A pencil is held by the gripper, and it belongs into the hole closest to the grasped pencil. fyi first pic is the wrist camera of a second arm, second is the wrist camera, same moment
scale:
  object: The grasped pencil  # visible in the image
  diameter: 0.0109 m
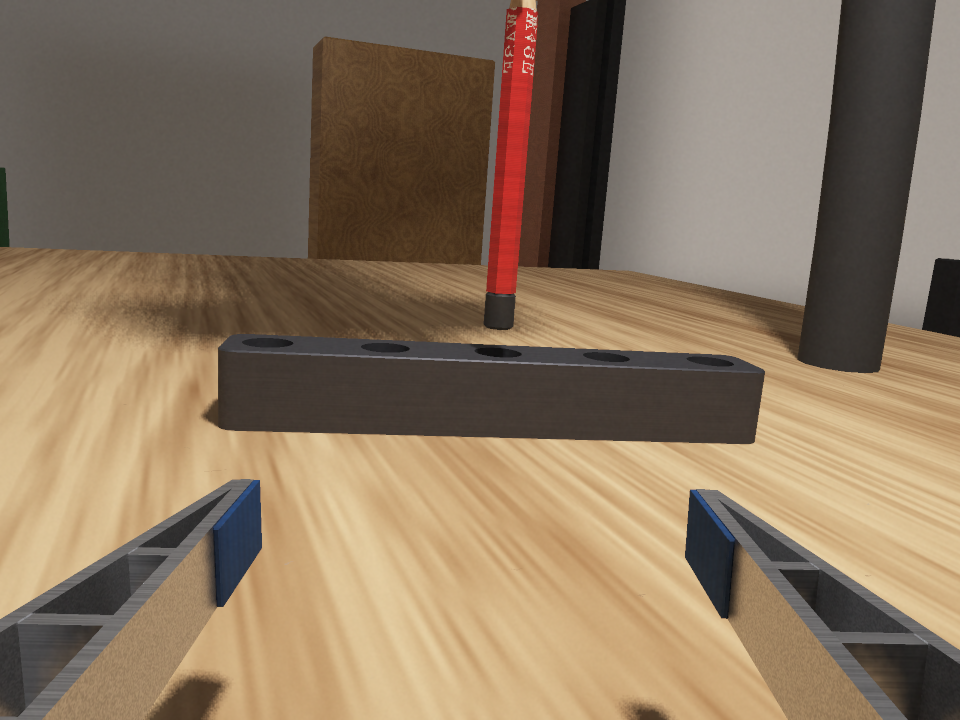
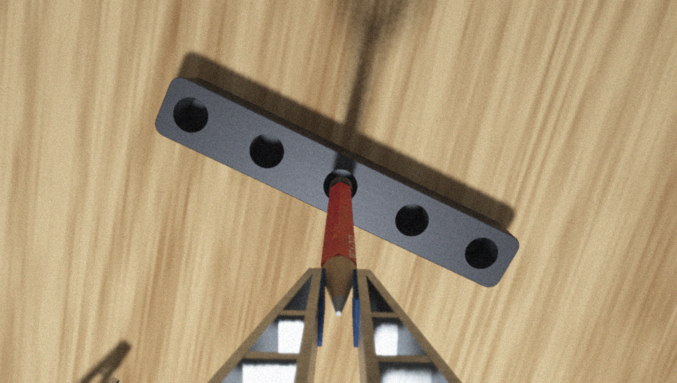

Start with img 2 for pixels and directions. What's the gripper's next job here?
It's lined up and straight, so guide it straight in.
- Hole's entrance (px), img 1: (498,352)
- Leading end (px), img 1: (498,327)
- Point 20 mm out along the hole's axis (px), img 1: (502,298)
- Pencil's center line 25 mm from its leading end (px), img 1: (503,259)
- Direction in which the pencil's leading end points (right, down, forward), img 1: [-0.07, 0.98, 0.20]
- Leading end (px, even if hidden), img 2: (340,187)
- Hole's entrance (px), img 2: (340,186)
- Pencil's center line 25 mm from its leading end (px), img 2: (340,198)
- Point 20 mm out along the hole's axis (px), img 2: (340,195)
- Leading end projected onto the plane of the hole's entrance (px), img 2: (341,183)
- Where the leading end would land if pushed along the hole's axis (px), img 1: (496,351)
